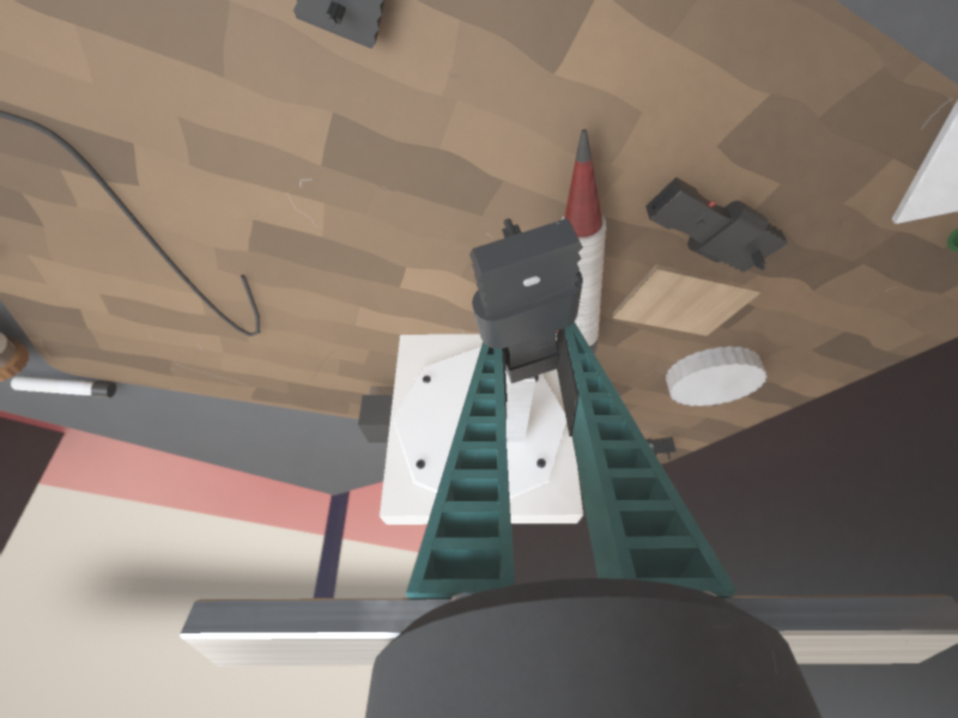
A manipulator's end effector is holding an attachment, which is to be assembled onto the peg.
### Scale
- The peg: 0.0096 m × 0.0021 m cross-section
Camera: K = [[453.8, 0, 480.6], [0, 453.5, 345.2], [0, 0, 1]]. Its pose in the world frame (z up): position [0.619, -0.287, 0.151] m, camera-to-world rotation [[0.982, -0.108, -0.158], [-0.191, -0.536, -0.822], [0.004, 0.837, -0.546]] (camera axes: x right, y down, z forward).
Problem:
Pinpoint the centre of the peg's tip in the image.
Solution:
[522, 377]

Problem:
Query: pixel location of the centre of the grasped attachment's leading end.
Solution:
[530, 364]

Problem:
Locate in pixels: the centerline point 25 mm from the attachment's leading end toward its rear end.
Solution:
[529, 330]

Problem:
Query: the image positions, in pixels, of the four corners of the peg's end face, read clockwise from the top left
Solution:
[511, 376], [533, 376], [534, 379], [511, 379]

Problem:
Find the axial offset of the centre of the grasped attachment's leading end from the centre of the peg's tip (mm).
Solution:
24.8 mm

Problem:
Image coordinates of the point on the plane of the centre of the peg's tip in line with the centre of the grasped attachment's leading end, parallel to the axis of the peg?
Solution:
[525, 398]

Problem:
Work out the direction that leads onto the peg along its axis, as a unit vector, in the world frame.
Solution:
[-0.18, -0.98, 0.00]

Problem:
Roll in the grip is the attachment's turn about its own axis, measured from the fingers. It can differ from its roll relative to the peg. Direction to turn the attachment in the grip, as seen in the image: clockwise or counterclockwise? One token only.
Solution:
clockwise

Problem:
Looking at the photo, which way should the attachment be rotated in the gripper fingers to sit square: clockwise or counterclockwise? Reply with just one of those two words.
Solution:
clockwise

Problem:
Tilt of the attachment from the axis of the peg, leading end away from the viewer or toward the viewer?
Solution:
away

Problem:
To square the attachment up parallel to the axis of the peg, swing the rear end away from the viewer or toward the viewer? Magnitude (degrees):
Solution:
away, 9°

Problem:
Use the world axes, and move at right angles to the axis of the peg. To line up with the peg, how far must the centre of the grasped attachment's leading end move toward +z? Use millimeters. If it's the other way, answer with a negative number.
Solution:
-8.9

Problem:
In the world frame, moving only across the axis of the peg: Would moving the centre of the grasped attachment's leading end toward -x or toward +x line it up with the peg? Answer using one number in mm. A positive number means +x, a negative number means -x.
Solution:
-0.5

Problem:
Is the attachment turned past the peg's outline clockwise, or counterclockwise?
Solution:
counterclockwise

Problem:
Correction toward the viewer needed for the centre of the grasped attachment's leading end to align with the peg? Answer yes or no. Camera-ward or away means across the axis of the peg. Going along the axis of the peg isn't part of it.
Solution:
no

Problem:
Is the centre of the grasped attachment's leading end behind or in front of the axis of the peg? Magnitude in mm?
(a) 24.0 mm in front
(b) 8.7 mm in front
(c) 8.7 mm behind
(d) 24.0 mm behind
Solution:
b

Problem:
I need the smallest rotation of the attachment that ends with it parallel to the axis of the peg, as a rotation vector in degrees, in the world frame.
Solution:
[-8, 1, -6]

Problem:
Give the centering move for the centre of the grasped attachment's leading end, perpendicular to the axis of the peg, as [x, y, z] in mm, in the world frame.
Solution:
[-0.5, 0.1, -8.9]

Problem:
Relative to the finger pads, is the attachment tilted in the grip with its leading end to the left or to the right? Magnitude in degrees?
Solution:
right, 6°
